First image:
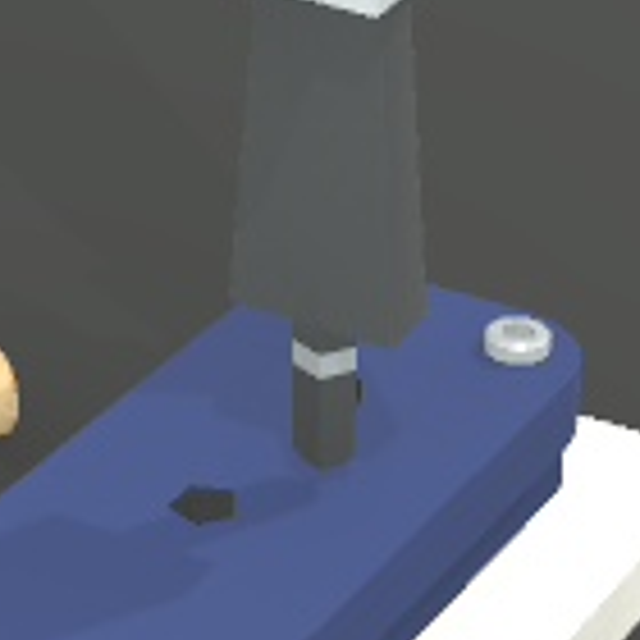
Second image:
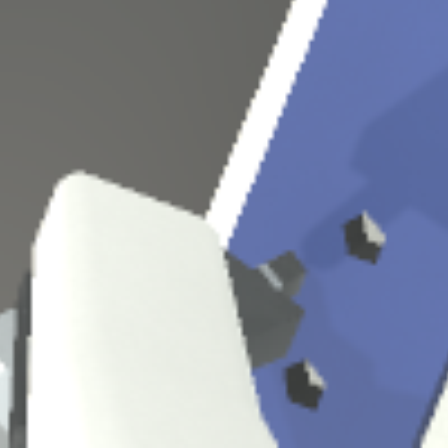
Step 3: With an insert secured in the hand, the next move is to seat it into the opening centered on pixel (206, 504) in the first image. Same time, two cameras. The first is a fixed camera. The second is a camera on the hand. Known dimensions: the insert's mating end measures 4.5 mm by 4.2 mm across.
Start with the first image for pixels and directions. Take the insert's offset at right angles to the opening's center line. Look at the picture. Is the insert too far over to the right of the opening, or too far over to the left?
right
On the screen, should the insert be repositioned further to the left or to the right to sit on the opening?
It should be repositioned further to the left.
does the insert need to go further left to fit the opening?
yes
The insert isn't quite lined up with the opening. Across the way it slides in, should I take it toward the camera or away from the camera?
toward
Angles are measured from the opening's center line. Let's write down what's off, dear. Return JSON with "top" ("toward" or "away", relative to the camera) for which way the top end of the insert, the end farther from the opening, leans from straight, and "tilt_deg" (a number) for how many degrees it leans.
{"top": "toward", "tilt_deg": 4}
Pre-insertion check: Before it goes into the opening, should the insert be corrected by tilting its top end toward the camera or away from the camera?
Its top end should be tilted 4° away from the camera.
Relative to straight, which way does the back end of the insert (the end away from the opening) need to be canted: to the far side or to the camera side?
Far side
